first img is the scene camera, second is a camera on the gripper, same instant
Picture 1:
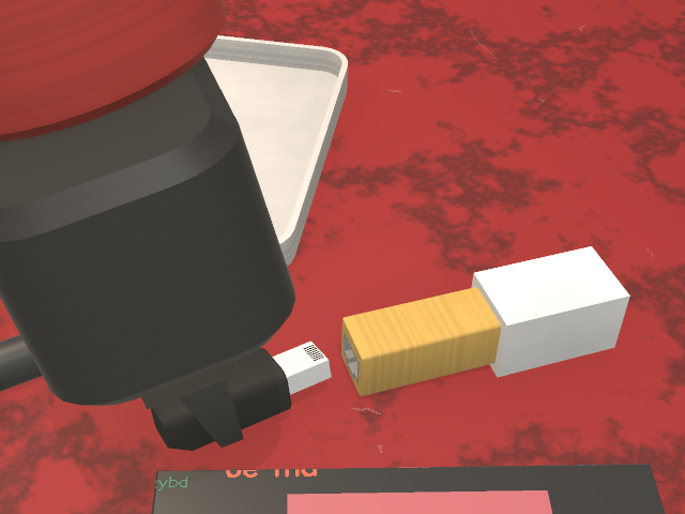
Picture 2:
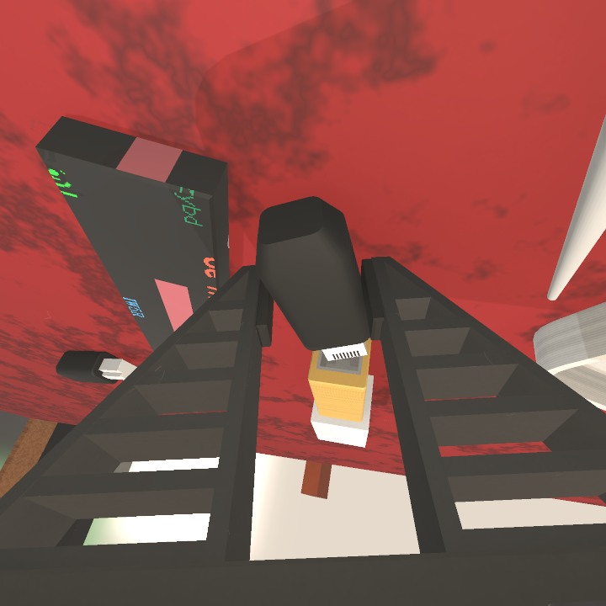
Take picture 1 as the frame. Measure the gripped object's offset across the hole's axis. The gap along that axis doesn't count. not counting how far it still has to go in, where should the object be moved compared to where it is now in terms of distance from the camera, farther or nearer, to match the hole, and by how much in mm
nearer, 1.4 mm
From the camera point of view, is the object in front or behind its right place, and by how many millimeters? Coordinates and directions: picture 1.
Behind, 1.4 mm
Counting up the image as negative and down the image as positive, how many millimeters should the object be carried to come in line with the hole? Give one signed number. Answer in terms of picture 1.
+1.6 mm
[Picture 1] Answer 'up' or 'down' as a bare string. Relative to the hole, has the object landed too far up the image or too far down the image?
up
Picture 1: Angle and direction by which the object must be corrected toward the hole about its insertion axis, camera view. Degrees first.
12.9° clockwise
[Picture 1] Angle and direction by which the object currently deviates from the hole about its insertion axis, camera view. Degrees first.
12.9° counterclockwise
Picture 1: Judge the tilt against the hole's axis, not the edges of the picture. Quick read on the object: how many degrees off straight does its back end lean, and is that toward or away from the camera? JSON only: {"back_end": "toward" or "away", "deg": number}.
{"back_end": "toward", "deg": 6.1}
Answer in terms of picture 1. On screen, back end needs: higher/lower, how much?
Higher, 8.8°
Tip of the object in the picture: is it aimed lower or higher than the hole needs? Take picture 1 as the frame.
higher
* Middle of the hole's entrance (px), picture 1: (351, 357)
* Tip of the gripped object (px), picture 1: (321, 358)
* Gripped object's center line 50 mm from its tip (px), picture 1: (167, 423)
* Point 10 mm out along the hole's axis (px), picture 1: (319, 364)
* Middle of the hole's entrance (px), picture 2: (340, 358)
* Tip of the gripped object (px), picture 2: (346, 348)
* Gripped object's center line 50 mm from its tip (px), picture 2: (294, 229)
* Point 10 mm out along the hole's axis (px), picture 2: (339, 345)
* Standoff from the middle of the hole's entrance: 8.8 mm
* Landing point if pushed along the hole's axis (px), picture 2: (346, 359)
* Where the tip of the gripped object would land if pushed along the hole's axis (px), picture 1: (348, 352)
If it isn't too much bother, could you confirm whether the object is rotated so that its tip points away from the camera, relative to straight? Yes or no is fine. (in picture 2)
No
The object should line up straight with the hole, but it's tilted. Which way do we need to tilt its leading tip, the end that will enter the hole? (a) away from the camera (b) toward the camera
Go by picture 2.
a
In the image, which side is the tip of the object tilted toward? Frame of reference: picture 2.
Right
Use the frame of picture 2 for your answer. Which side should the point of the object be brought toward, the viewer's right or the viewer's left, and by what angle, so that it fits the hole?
The viewer's left, 10.3°
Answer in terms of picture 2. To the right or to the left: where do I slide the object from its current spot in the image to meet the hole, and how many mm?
To the left, 2.1 mm
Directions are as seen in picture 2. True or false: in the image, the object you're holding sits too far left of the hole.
False
